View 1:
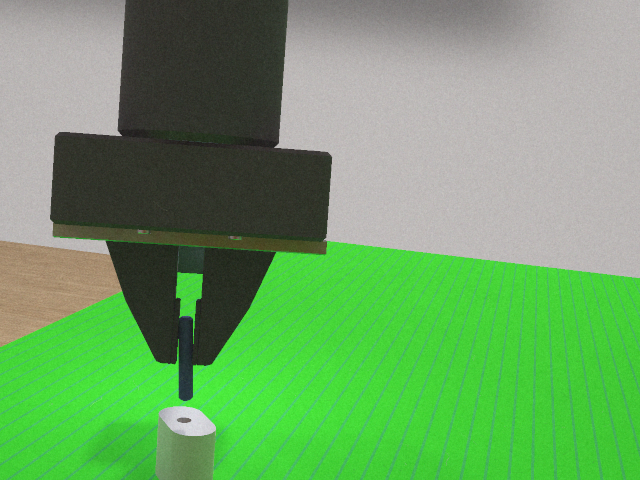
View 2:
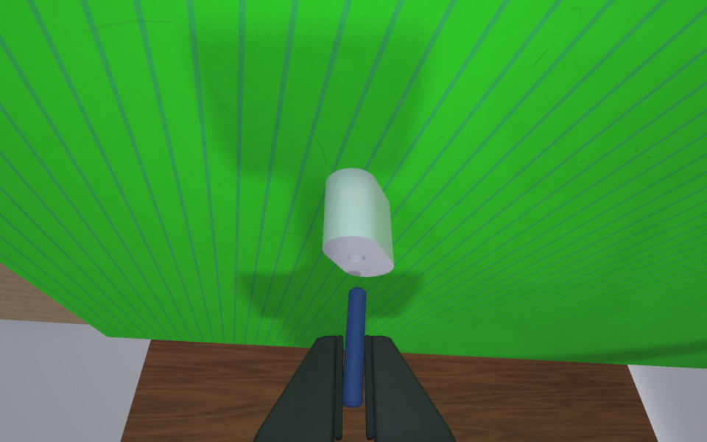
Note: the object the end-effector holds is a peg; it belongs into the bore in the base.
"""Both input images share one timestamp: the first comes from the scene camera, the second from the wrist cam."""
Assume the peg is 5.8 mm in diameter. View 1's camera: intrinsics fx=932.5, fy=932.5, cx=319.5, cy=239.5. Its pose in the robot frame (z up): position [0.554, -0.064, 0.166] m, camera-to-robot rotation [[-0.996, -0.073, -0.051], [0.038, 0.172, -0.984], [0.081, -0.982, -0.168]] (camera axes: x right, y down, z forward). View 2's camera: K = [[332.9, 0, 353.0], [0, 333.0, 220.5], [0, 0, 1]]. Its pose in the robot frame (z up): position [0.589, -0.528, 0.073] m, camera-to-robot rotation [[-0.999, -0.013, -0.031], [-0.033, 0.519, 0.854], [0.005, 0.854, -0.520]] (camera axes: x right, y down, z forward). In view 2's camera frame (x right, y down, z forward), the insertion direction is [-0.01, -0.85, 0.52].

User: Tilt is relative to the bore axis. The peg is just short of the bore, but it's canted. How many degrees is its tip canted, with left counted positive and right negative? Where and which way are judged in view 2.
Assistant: -3.3°
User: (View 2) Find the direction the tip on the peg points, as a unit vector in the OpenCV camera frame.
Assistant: [0.05, -0.81, 0.59]
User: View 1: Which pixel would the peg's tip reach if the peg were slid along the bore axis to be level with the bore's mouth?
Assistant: (184, 422)
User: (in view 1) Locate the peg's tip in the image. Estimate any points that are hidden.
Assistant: (185, 399)
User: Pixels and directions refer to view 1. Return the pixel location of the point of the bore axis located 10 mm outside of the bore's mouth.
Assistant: (185, 396)
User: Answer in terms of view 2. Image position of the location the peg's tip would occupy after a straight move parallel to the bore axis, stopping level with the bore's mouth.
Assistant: (357, 261)
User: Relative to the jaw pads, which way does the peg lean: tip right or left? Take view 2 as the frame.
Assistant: Right
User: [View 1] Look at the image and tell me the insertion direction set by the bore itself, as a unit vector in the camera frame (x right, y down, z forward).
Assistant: [-0.08, 0.98, 0.17]
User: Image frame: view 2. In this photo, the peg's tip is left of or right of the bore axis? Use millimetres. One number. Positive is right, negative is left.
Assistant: 0
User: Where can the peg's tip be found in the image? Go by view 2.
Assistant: (357, 289)
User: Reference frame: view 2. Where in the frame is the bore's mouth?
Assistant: (356, 258)
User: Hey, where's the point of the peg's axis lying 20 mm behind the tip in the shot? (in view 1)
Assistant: (185, 350)
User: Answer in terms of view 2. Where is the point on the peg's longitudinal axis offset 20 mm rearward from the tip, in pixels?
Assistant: (354, 353)
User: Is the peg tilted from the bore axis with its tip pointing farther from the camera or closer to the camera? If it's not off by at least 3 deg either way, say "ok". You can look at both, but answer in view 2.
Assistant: Farther
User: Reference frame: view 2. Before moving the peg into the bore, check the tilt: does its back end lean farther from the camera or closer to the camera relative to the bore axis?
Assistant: Closer
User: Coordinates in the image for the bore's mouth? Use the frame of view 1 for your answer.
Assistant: (184, 420)
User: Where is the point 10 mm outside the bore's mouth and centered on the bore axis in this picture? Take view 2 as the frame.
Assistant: (356, 287)
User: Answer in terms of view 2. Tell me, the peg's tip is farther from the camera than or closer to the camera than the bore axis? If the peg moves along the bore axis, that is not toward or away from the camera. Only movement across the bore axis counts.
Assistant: Farther
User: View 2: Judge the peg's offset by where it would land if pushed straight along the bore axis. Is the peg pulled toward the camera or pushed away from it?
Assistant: pushed
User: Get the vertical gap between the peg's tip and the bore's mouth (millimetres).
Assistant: 10
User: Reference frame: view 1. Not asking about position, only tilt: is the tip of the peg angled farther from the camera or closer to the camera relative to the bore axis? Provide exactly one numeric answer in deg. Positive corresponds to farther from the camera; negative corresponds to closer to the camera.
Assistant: -5.0
